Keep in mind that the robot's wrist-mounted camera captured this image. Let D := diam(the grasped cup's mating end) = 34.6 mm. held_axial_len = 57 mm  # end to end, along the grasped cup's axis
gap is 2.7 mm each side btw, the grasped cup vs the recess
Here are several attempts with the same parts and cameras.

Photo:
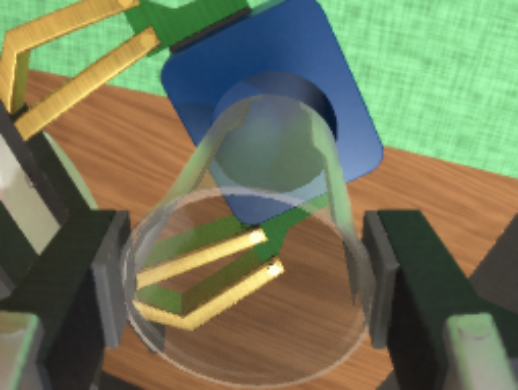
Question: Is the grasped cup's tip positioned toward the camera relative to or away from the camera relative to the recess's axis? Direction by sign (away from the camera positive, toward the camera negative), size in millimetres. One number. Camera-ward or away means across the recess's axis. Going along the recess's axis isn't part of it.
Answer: -3.7

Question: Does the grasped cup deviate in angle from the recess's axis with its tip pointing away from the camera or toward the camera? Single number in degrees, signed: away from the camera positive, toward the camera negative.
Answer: -3.8

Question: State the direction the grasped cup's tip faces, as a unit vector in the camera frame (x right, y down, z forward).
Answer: [0.10, -0.46, 0.88]

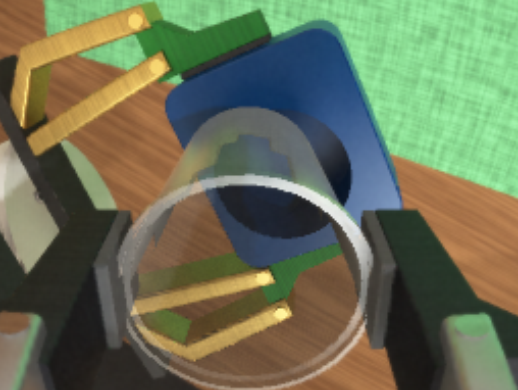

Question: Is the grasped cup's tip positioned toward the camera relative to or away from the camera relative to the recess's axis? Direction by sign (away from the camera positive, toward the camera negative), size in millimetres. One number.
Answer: -4.1

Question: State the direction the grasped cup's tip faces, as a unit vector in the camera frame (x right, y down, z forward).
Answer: [0.00, -0.39, 0.92]

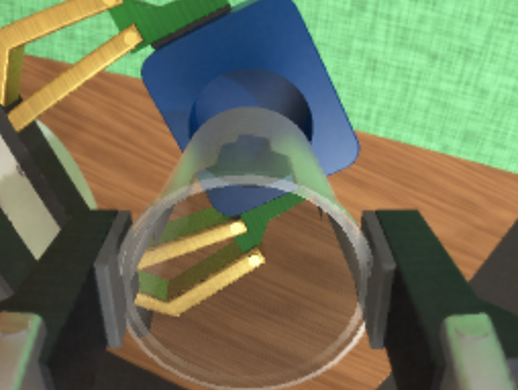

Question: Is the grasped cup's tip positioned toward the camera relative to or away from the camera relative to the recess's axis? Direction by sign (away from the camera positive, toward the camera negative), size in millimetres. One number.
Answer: 0.0

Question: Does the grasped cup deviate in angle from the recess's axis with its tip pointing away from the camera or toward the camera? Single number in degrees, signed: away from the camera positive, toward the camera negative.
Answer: 0.0

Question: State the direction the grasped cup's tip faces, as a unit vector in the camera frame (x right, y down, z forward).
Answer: [0.00, -0.39, 0.92]

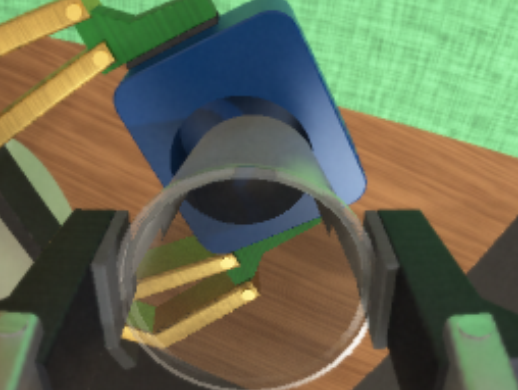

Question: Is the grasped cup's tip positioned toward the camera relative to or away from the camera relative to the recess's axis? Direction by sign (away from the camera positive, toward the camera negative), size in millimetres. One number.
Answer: 0.2

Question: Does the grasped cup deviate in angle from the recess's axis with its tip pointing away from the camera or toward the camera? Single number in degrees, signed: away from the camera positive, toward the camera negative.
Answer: 8.3

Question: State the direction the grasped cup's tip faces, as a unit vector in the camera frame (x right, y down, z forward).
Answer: [0.01, -0.33, 0.94]

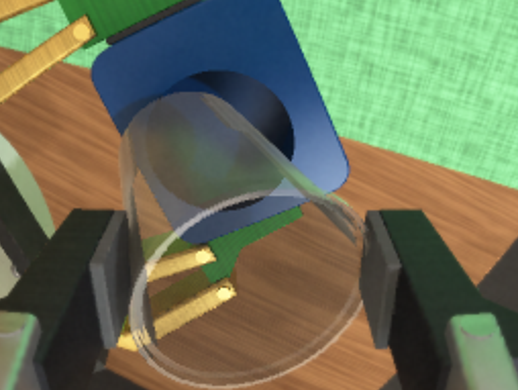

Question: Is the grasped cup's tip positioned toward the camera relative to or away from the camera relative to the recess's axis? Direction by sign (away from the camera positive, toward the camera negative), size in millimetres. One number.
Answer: 2.7

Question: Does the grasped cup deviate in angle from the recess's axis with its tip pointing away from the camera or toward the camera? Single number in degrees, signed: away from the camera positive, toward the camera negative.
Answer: -1.7

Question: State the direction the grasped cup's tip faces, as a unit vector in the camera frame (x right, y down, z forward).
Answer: [-0.33, -0.47, 0.82]

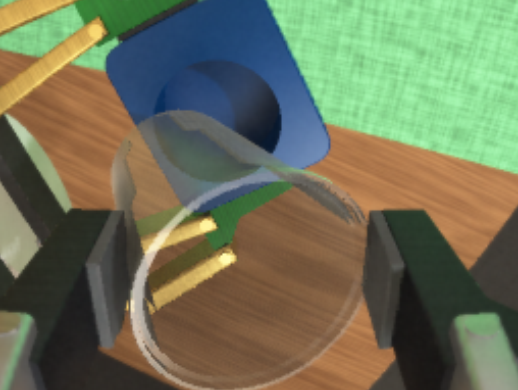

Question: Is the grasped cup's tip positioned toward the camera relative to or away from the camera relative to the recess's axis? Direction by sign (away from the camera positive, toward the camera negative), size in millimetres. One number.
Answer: 5.6

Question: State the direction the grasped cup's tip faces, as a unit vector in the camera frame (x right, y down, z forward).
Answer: [-0.37, -0.36, 0.85]

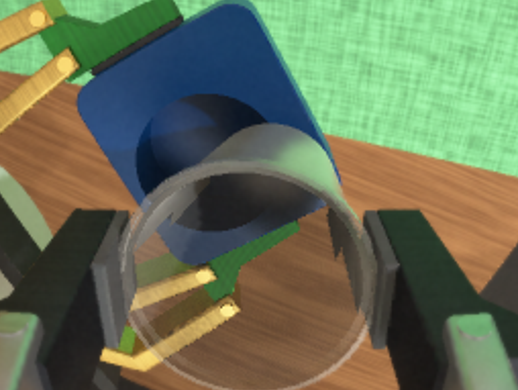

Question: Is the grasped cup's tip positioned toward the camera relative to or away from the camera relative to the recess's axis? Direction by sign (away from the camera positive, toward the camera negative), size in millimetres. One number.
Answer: 3.5

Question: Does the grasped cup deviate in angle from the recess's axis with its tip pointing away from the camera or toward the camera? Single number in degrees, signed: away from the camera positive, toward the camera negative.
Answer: 5.8

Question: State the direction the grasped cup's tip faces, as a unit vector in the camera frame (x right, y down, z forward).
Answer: [0.10, -0.28, 0.95]

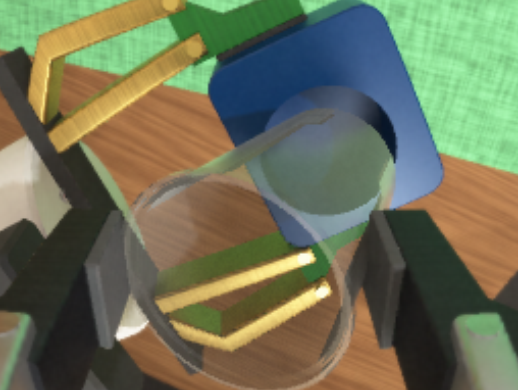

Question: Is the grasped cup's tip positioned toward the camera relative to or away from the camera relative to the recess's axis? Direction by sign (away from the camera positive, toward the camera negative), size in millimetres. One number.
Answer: -2.0

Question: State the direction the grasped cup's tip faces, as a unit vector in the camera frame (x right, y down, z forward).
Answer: [0.42, -0.37, 0.83]
